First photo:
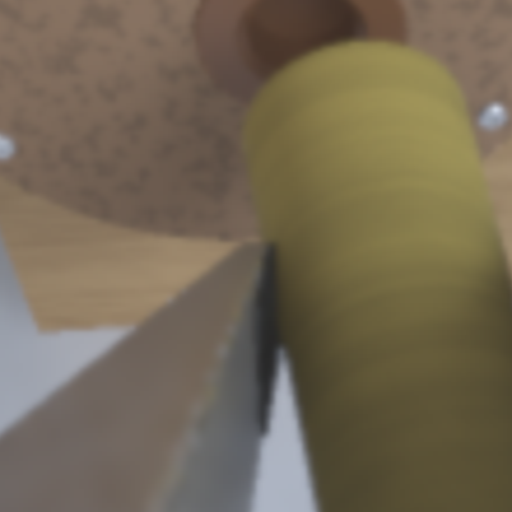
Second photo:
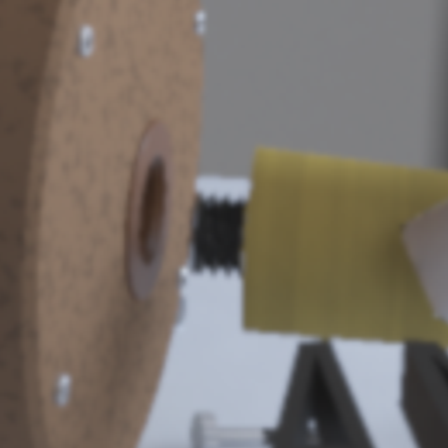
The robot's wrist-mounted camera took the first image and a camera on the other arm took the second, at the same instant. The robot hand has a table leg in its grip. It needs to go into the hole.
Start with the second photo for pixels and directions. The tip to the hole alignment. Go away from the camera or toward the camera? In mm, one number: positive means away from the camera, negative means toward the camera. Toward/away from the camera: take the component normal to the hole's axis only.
-6.7

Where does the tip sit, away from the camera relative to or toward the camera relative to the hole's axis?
away

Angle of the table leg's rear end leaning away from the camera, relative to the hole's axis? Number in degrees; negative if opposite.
5

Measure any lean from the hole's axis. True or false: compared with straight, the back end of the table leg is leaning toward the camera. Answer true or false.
false
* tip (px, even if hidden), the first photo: (344, 85)
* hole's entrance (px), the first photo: (302, 39)
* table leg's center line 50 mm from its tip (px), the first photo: (405, 344)
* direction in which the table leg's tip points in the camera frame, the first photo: [-0.17, -0.76, 0.63]
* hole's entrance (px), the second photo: (153, 210)
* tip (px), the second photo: (193, 232)
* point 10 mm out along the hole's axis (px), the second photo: (206, 216)
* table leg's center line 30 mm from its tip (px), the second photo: (358, 249)
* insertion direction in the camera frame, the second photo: [-0.95, -0.06, 0.32]
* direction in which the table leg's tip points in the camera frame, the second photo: [-0.97, -0.06, 0.22]
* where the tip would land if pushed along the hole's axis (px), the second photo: (159, 227)
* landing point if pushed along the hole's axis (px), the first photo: (341, 58)

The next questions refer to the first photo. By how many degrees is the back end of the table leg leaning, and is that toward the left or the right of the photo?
6°, toward the right.

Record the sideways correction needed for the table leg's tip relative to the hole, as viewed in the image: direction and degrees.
Right, 6°
